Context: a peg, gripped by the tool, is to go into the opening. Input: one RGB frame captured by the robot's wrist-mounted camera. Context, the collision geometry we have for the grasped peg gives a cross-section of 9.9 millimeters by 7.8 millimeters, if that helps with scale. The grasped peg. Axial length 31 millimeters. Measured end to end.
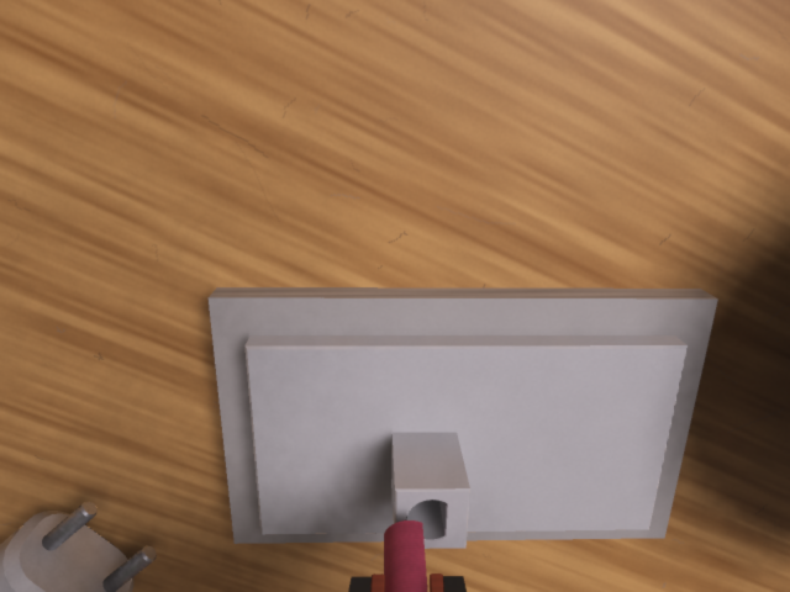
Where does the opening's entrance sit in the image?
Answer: [431, 520]

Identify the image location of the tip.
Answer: [408, 535]

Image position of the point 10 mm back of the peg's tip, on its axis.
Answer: [410, 583]

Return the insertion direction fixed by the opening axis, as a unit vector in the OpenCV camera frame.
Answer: [-0.03, -0.34, 0.94]

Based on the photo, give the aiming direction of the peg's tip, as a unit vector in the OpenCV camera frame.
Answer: [-0.03, -0.53, 0.85]

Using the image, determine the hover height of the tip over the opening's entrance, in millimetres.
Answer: 2.4 mm

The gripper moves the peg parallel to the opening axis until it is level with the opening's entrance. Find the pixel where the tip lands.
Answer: [407, 527]

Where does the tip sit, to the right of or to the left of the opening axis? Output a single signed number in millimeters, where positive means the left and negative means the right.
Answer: 5.0

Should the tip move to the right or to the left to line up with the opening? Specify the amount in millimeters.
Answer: right, 5.0 mm

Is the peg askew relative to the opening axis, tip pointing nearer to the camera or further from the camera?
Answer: nearer

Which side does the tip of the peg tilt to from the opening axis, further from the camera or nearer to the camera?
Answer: nearer

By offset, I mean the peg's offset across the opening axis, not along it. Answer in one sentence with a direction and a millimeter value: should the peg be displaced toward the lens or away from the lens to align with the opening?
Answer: It should be displaced 1.0 mm toward the lens.

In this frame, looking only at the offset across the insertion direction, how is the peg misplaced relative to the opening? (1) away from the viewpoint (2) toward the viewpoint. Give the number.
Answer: 1
